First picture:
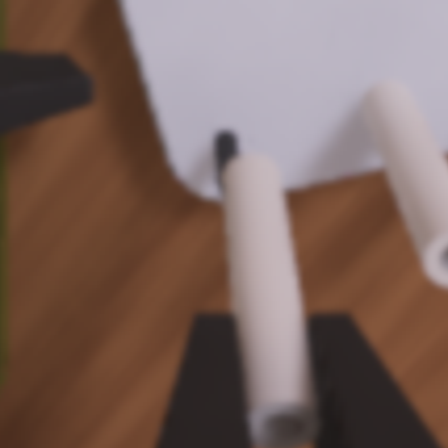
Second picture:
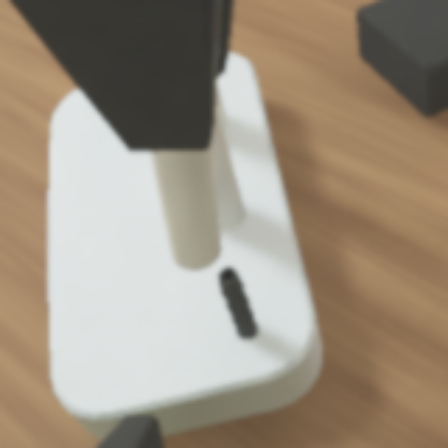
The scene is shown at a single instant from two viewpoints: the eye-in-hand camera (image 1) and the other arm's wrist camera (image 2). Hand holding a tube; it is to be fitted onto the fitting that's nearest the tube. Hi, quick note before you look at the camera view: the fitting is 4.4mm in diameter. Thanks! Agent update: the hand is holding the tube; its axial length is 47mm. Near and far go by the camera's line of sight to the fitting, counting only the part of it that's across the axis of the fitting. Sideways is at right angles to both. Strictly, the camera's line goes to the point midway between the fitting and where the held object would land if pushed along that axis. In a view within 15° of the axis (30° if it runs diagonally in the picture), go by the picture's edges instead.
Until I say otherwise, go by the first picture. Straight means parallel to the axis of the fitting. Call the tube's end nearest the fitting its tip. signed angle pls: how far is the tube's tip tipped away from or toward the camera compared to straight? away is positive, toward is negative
-8°
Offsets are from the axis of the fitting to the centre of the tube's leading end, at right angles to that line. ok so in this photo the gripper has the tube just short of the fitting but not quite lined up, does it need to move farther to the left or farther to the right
farther to the left
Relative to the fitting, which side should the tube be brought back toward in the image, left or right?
Left
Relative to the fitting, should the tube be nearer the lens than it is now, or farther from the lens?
Farther
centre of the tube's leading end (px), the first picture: [251, 175]
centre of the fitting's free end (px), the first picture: [231, 193]
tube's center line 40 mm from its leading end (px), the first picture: [275, 379]
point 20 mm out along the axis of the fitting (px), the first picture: [239, 266]
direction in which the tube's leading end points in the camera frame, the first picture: [-0.01, -0.57, 0.82]
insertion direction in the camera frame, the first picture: [0.00, -0.46, 0.89]
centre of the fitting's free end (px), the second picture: [227, 274]
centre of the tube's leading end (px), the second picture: [196, 250]
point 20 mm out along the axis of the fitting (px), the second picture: [200, 196]
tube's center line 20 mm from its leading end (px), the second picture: [182, 168]
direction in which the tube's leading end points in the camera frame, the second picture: [-0.09, 0.54, 0.83]
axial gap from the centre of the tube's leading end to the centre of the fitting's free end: 3.3 mm
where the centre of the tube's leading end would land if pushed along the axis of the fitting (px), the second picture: [200, 262]
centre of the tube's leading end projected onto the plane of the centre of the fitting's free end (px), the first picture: [249, 165]
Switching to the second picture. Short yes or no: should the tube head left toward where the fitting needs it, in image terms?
No
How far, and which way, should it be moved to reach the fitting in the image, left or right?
3.4 mm right
